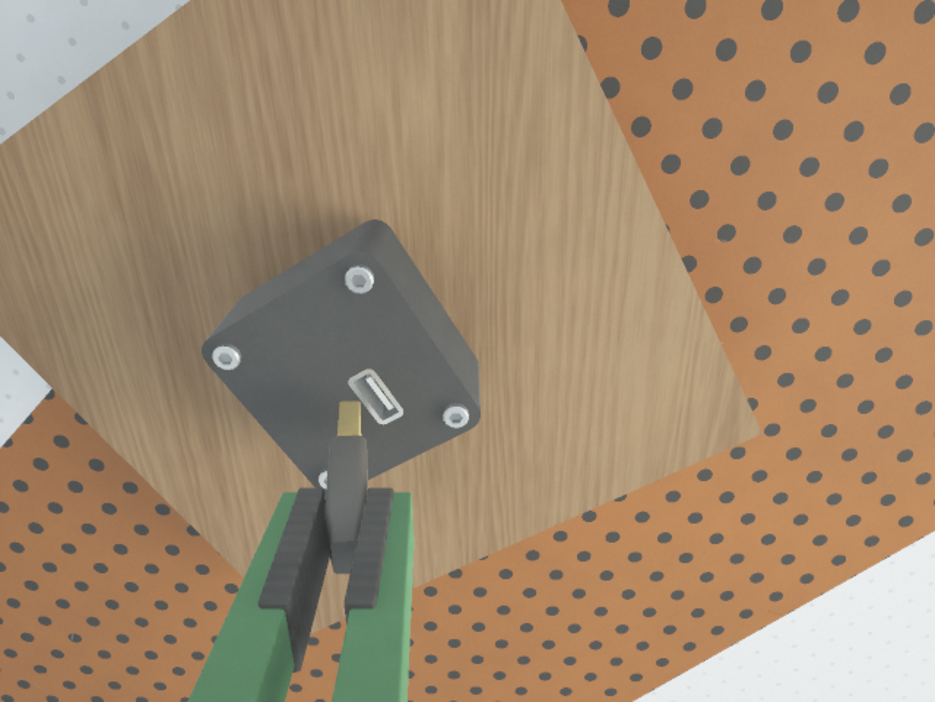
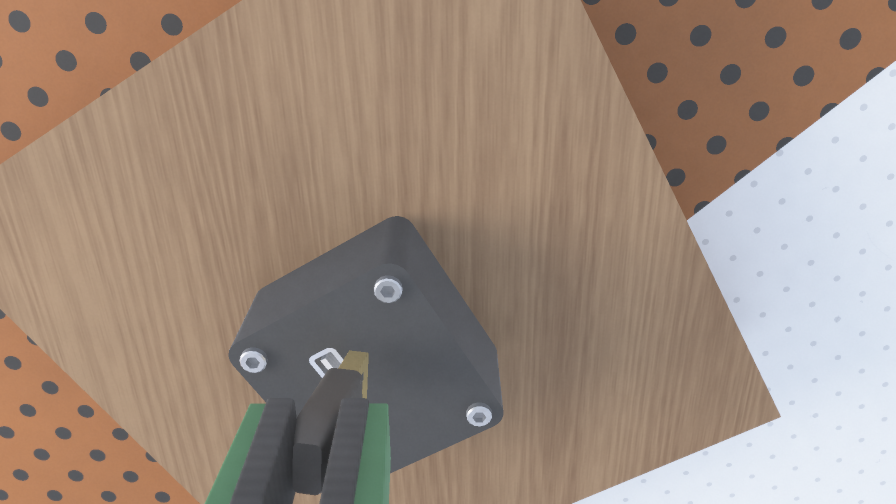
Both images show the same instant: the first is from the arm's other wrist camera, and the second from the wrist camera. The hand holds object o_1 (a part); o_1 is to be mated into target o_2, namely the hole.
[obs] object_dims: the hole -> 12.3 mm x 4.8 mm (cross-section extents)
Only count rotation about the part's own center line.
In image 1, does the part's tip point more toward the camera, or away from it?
away

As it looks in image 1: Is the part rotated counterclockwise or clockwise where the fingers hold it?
clockwise
